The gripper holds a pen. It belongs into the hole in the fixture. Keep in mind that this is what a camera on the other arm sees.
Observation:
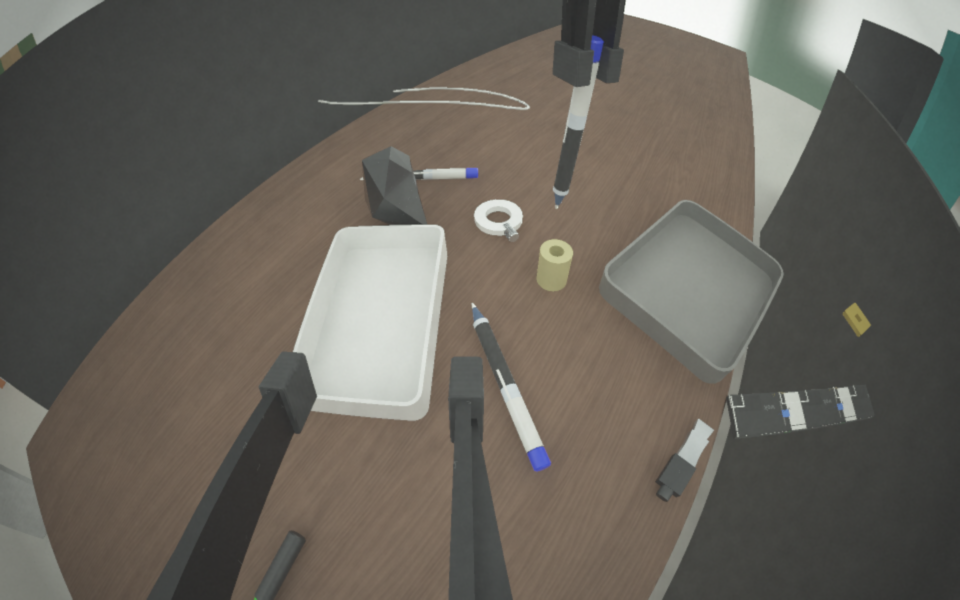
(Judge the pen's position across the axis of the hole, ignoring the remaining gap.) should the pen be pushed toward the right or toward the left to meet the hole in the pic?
toward the right

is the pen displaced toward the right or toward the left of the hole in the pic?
toward the left

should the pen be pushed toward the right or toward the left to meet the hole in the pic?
toward the right

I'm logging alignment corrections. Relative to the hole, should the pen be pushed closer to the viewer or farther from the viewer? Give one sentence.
It should be pushed closer to the viewer.

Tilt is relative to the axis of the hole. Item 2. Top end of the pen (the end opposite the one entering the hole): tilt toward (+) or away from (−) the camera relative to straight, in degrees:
5°

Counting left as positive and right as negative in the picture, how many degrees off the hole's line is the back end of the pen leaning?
-4°
